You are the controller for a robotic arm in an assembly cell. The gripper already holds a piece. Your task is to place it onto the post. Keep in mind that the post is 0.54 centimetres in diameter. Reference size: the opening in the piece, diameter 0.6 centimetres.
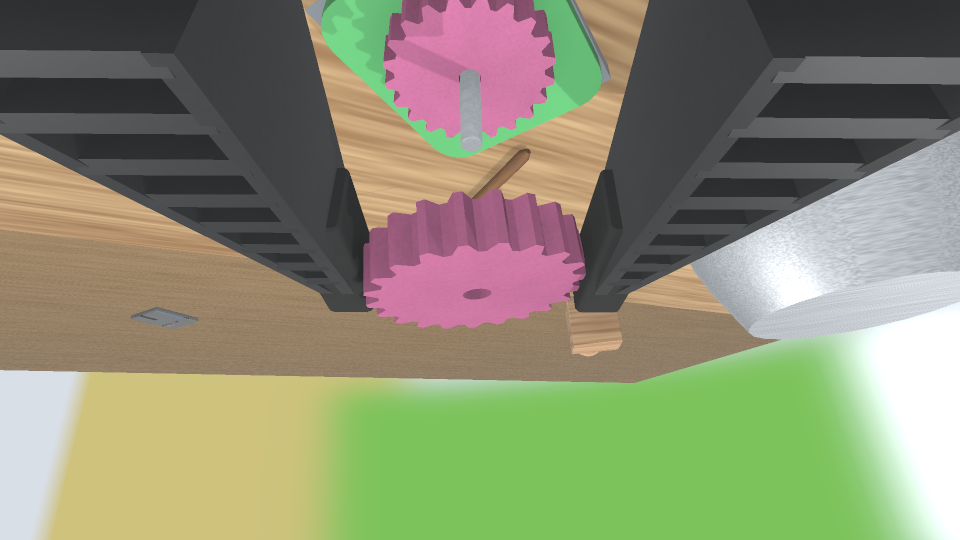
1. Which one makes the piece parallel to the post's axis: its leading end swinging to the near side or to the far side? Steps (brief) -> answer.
If it were straight, the piece would be seen about 59° from end-on
It's seen about 64° from end-on
Its rear end leans 64 - 59 = 5° to the far side, so its leading end points to the near side
=> Far side

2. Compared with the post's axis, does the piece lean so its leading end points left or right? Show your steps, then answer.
Leading end at [472, 249]
10 mm back along its center line: [476, 291]
If it were straight, that would be at [473, 290]
The difference has a component of 3.9 px right
At about 4.79 px/mm, that's 3.9 / 4.79 = 0.8 mm
Its rear end leans asin(0.8 / 10) = 5° that way, so its leading end points left
=> Left

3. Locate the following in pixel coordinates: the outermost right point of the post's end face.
[480, 145]

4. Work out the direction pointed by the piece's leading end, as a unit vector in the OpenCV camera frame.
[-0.11, -0.91, 0.40]

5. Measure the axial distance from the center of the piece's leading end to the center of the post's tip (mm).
29.7 mm

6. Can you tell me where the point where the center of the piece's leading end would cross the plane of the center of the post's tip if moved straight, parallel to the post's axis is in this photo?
[469, 145]

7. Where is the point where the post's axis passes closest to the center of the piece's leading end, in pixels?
[474, 249]
